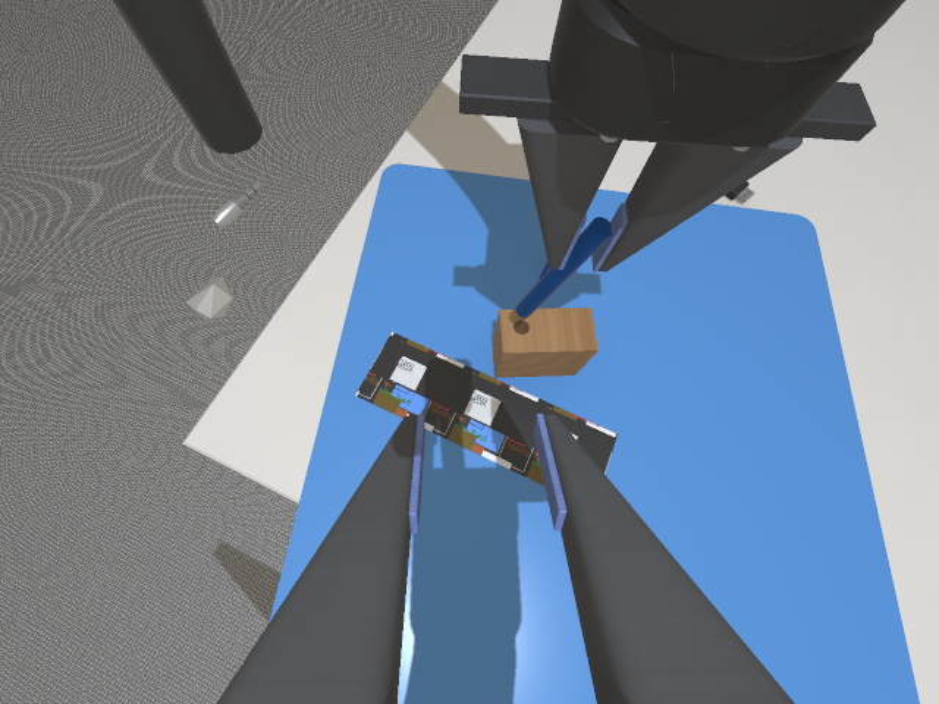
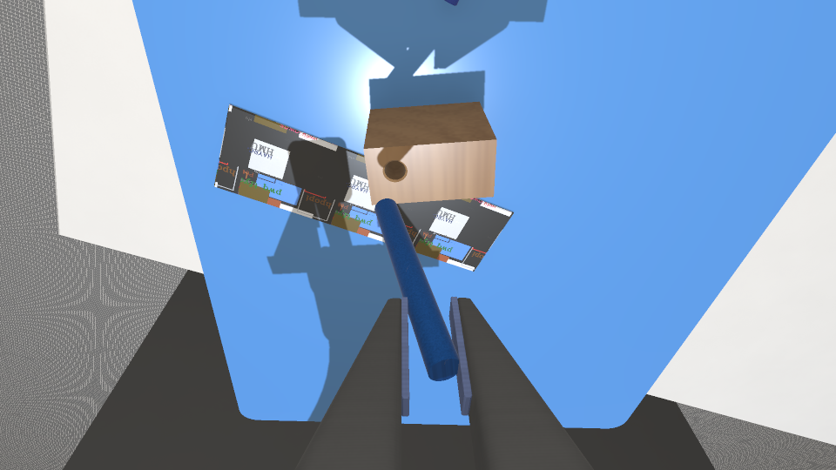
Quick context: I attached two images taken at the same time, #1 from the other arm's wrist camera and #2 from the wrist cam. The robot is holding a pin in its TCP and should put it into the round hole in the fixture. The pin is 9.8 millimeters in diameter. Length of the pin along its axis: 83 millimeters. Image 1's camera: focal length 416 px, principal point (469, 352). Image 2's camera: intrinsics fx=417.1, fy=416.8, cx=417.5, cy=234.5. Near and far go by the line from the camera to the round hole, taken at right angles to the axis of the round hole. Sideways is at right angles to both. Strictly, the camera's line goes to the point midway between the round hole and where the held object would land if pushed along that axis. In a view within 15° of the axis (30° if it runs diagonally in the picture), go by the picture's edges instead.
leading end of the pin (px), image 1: (523, 310)
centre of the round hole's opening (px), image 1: (521, 326)
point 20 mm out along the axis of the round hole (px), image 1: (526, 312)
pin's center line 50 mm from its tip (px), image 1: (564, 267)
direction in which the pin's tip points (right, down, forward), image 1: [-0.27, 0.31, 0.91]
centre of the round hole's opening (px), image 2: (395, 171)
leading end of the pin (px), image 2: (385, 208)
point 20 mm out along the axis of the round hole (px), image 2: (394, 192)
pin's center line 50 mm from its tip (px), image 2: (415, 288)
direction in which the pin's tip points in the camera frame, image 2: [-0.26, -0.59, 0.76]
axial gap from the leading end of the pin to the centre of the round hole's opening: 28.6 mm
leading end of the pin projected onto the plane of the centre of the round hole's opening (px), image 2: (387, 176)
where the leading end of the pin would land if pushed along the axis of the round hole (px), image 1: (516, 330)

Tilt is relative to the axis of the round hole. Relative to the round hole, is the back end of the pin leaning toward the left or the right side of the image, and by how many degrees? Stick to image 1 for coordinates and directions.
Toward the right side, 13 degrees

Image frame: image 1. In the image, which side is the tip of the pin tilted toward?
Left

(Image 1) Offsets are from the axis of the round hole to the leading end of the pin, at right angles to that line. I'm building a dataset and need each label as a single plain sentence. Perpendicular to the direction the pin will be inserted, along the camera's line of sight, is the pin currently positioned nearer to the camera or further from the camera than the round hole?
It is positioned nearer to the camera.

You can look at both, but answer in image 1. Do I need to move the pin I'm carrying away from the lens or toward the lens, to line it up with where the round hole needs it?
I need to move it away from the lens.

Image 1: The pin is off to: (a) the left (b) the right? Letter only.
a

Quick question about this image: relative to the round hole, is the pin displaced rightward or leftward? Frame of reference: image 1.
It's displaced leftward.

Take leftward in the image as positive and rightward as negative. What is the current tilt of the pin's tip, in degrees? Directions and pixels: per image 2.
13°

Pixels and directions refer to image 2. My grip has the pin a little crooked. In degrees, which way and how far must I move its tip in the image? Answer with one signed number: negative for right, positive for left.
-13°

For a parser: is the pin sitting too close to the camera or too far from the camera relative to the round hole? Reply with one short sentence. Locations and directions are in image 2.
It is too far from the camera.
